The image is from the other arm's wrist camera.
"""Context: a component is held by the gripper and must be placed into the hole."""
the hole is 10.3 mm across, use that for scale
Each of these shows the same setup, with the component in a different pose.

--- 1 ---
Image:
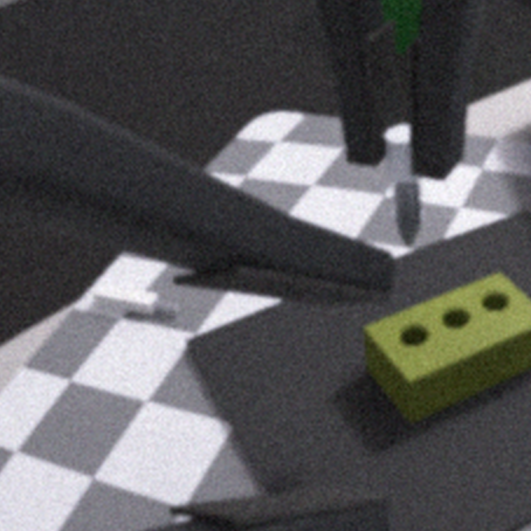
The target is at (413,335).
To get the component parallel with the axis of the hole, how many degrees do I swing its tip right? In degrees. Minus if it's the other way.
0

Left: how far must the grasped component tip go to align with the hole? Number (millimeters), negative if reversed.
0.0
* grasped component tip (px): (409,246)

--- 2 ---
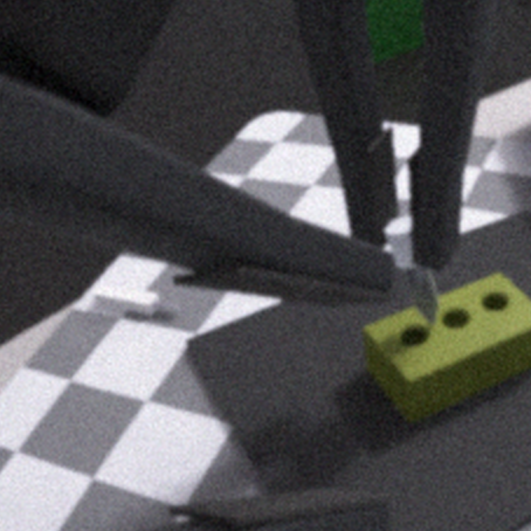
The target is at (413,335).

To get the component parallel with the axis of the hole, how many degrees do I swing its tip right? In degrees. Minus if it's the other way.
-14

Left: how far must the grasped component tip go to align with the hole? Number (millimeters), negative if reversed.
7.5
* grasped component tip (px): (433,323)

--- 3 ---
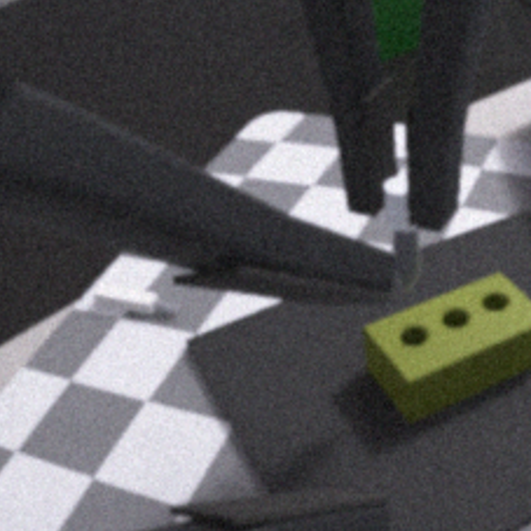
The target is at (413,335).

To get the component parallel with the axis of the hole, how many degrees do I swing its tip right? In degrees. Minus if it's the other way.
0

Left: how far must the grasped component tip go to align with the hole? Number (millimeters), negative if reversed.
-1.3
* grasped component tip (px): (407,289)

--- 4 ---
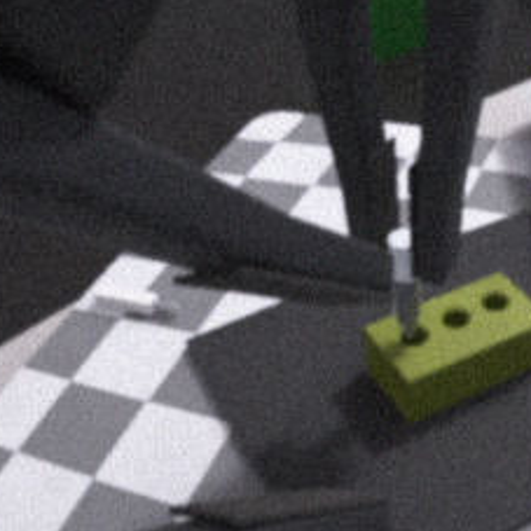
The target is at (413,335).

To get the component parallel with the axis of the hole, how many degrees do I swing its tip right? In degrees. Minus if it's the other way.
1

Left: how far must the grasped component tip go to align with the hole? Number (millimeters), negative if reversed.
-1.7
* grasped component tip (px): (408,335)

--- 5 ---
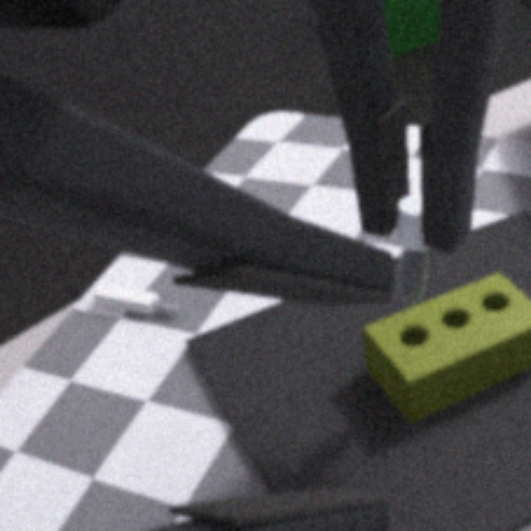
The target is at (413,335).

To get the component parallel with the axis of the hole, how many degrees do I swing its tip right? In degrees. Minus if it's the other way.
5

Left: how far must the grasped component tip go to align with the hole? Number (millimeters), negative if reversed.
-0.7
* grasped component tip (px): (410,307)

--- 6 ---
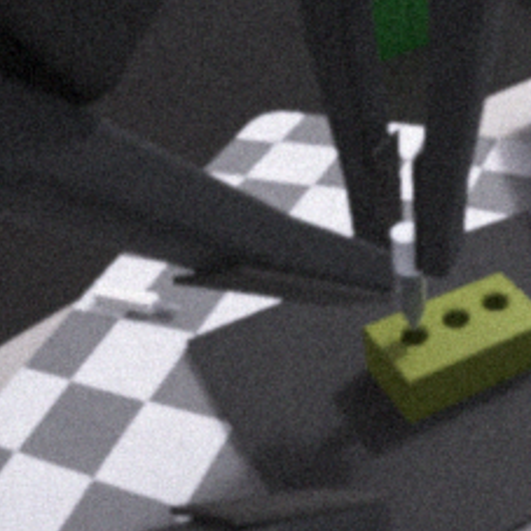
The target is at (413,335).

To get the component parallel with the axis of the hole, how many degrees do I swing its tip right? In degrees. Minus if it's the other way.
0

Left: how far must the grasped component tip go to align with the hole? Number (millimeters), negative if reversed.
0.3
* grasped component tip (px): (413,328)
